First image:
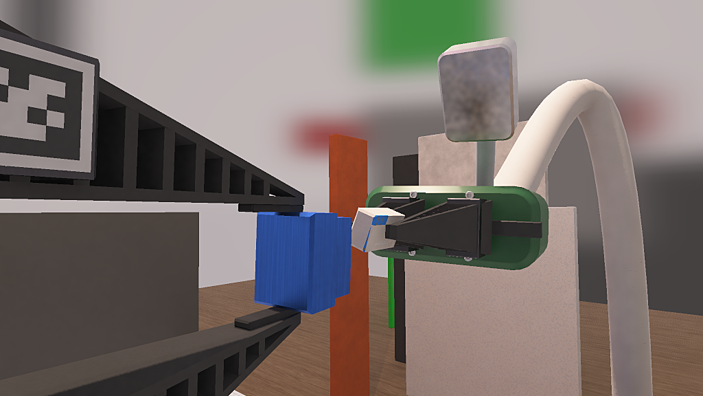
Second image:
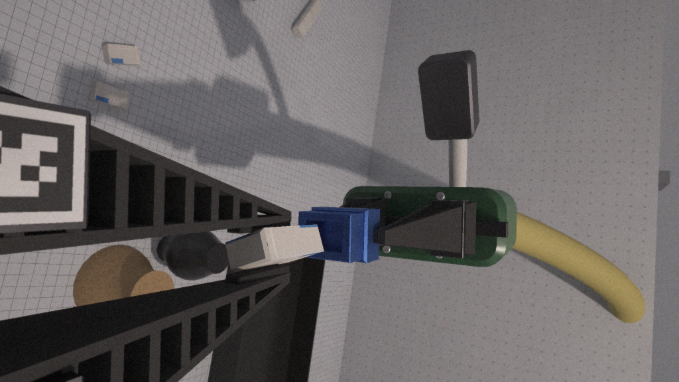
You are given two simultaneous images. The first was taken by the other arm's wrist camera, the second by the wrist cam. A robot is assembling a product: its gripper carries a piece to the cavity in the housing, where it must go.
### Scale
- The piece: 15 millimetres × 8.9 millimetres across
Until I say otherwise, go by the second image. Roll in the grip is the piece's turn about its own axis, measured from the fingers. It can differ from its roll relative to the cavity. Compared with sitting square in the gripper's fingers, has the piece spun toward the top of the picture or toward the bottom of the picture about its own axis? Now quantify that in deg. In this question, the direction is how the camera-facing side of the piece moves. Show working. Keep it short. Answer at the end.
Across its tip, its midline runs from (301, 233) to (306, 253)
Square in the fingers, that would run from (304, 233) to (303, 254)
So it's rolled about 20° toward the top of the picture
Answer: Up, 20°

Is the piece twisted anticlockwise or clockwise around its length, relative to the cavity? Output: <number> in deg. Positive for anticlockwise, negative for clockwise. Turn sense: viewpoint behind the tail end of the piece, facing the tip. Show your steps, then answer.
Across its tip, its midline runs from (301, 233) to (306, 253)
Matched to the cavity, that would run from (304, 233) to (303, 254)
So it's rolled about 20° anticlockwise
Answer: +20

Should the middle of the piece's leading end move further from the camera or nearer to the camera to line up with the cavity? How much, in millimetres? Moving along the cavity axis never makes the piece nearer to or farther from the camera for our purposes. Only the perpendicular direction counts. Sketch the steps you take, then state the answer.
The second image: tip at (304, 243), cavity at (322, 236)
The first image: tip at (360, 229), cavity at (328, 252)
Let g be the gap along the axis, d the offset away from the second image's camera, and s the offset downward in the second image
s ≈ 1.6 mm
In the second image it looks 6.5 mm out along the axis: 0.54 g + 0.84 d - 0.01 s = 6.5
In the first image it looks 13.6 mm out along the axis: 0.56 g - 0.34 d - 0.75 s = 13.6
Solving: g = 22.4 mm, d = -6.6 mm
Answer: Further, 6.6 mm

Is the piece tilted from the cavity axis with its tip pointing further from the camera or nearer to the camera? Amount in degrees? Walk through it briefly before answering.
If it were straight, the piece would be seen about 36° from end-on
It's seen about 36° from end-on
Its tail end leans 36 - 36 = 0°
Answer: 0°

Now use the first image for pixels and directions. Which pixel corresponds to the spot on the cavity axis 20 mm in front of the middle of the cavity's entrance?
(357, 248)

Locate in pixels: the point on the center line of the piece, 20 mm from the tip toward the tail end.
(383, 228)

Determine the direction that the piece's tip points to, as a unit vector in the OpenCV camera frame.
[-0.53, -0.02, -0.85]

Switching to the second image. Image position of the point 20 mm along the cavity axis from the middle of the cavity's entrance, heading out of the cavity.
(291, 240)

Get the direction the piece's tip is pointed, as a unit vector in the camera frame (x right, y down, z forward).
[0.51, 0.04, 0.86]

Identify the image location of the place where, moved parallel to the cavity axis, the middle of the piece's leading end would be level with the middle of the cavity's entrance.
(337, 237)

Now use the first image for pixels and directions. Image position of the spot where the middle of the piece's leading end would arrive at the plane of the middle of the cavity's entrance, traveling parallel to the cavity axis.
(328, 232)
